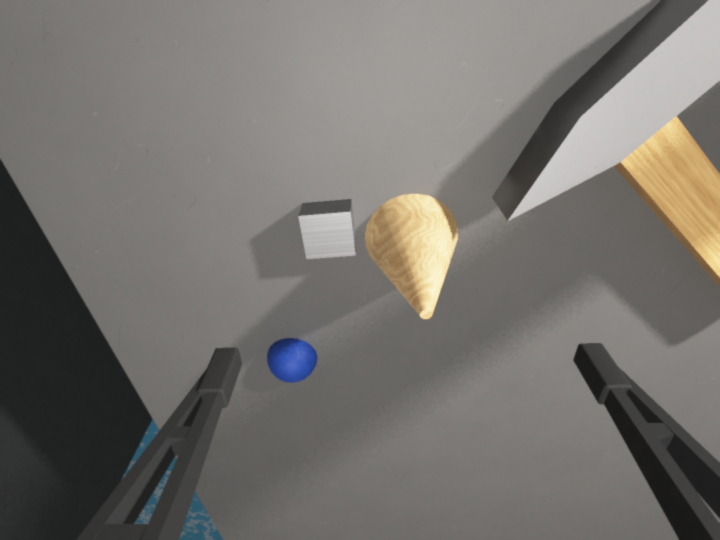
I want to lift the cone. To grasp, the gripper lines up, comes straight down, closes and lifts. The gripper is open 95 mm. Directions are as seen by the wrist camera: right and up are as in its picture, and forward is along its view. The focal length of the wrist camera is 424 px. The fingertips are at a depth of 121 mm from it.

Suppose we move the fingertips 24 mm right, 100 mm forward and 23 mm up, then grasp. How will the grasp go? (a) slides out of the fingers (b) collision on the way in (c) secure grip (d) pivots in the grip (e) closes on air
c
